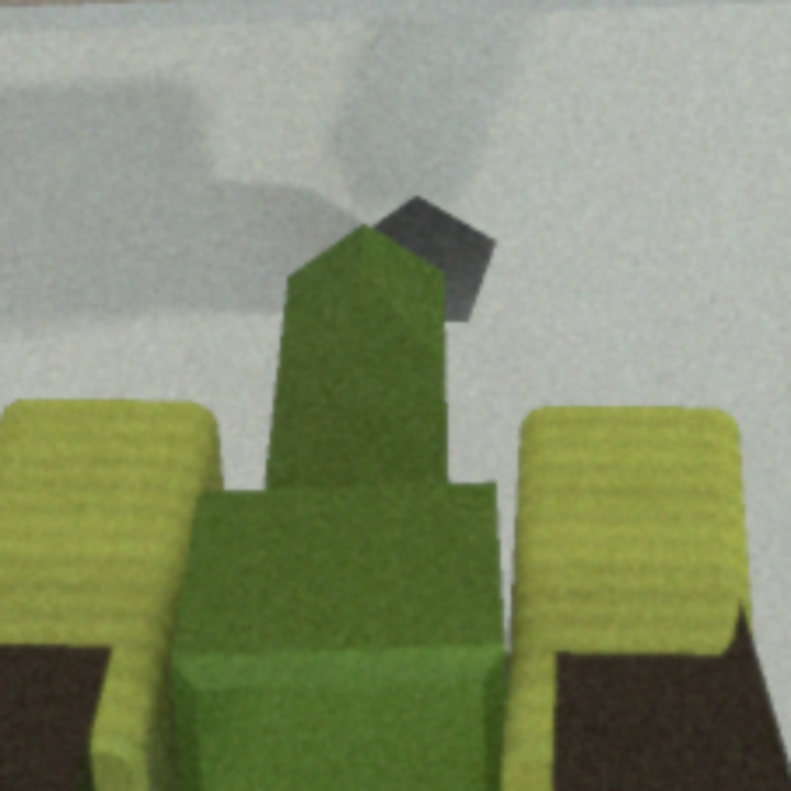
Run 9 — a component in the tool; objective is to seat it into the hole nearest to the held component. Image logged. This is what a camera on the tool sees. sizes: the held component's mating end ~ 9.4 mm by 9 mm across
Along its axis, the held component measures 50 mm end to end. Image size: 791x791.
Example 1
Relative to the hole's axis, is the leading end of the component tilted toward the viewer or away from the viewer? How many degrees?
away, 6 degrees
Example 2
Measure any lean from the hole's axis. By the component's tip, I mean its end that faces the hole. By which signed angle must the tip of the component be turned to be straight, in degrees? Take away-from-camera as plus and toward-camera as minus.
-6°
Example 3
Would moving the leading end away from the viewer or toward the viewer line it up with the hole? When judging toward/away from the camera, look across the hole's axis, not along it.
away
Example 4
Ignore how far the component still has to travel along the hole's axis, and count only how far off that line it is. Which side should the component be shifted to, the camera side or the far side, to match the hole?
The far side, 1.1 mm.
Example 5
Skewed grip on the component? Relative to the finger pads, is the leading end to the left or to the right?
left
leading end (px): [366, 297]
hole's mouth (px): [419, 267]
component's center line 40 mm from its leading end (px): [350, 672]
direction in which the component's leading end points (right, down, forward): [-0.06, -0.38, 0.92]
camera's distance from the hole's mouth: 15.7 cm
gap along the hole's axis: 5.0 mm
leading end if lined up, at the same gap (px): [423, 308]
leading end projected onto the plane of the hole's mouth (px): [364, 256]
